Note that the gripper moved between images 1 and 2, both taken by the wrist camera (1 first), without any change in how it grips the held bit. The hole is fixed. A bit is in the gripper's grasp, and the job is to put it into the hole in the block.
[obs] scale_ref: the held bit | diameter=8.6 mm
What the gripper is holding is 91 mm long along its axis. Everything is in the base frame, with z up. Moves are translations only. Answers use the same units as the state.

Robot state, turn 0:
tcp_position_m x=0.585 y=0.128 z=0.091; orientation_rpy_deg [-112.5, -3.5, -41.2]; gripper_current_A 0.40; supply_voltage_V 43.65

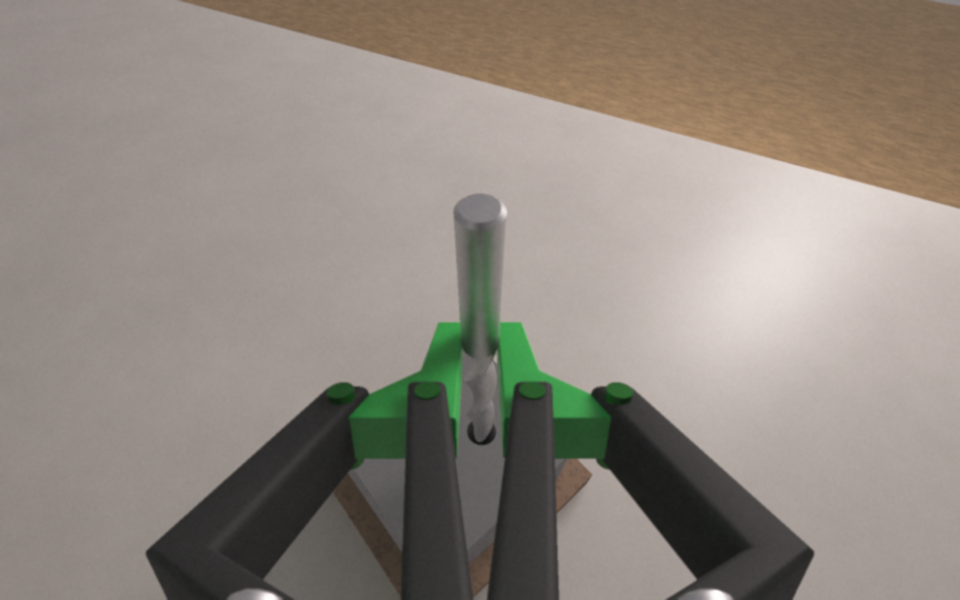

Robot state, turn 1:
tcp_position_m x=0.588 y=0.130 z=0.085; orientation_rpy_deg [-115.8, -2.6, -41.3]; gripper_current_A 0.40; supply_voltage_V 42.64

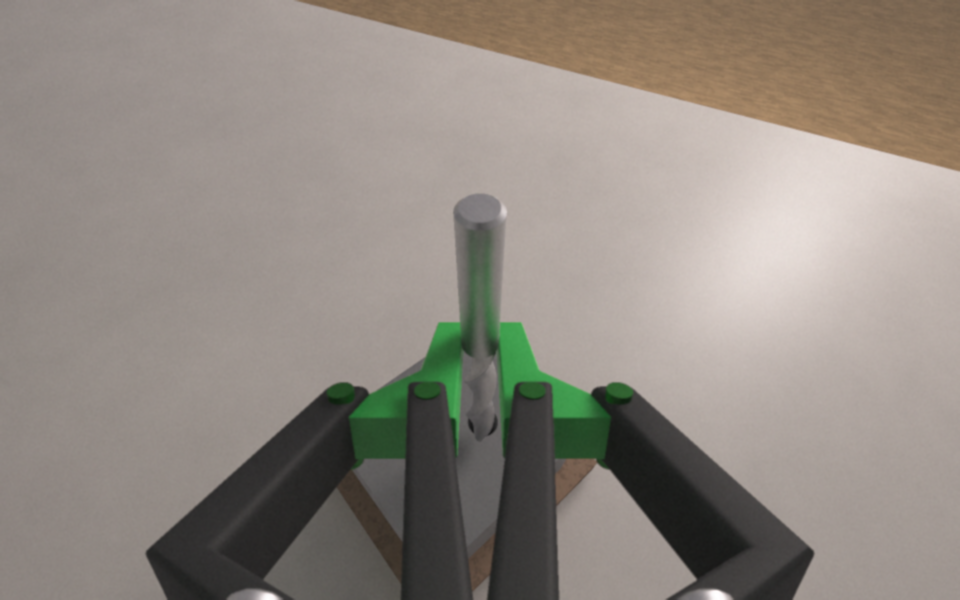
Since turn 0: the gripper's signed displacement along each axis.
x=0.003 y=0.002 z=-0.006
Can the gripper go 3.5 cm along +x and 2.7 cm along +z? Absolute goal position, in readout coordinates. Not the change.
x=0.623 y=0.130 z=0.112
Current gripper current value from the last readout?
0.40 A
